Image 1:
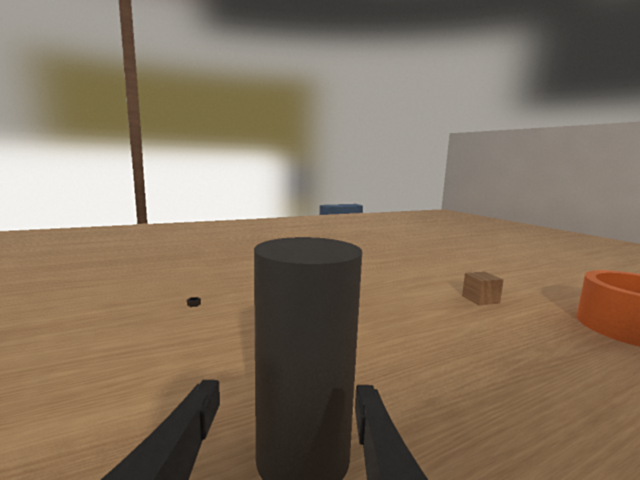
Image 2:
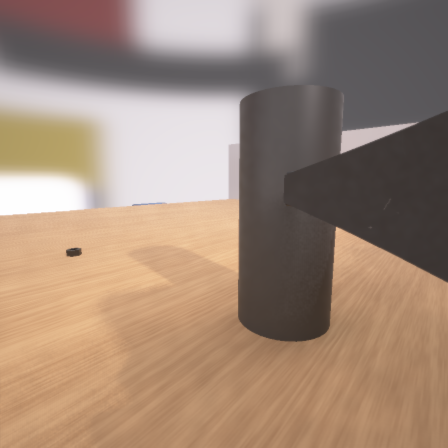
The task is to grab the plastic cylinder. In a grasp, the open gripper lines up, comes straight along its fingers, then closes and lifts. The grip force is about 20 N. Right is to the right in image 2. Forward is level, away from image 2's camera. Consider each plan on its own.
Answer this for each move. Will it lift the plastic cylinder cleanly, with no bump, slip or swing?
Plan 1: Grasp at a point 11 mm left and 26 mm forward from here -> No.
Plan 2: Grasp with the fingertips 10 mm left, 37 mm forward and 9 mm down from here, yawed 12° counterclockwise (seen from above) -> No.
